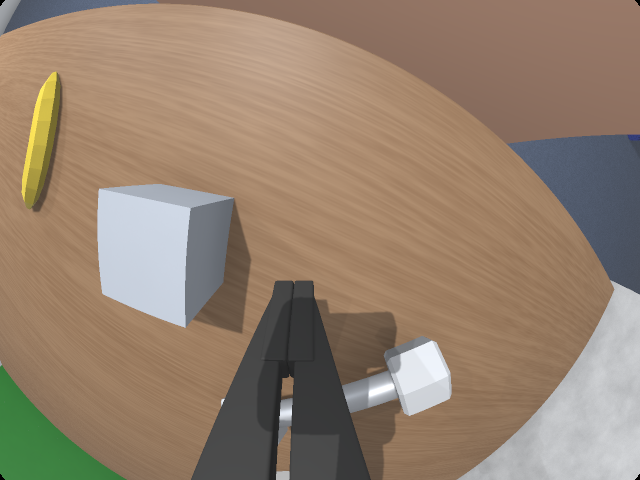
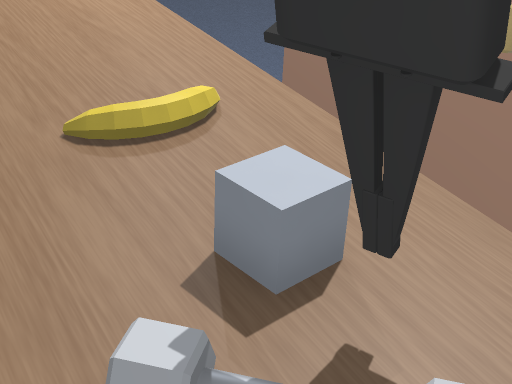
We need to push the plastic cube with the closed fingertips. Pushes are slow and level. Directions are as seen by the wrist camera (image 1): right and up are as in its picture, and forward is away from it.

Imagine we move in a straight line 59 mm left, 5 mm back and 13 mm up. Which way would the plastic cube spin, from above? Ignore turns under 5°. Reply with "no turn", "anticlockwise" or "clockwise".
no turn

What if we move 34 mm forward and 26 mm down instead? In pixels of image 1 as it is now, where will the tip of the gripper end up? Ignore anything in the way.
[301, 320]

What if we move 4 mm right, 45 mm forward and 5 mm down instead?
[308, 284]

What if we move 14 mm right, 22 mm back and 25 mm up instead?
[325, 236]

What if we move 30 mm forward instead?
[299, 280]

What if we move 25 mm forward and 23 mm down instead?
[299, 319]

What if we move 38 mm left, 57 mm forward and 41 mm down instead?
[252, 327]

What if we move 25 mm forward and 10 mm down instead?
[299, 299]

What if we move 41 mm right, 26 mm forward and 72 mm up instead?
[368, 158]
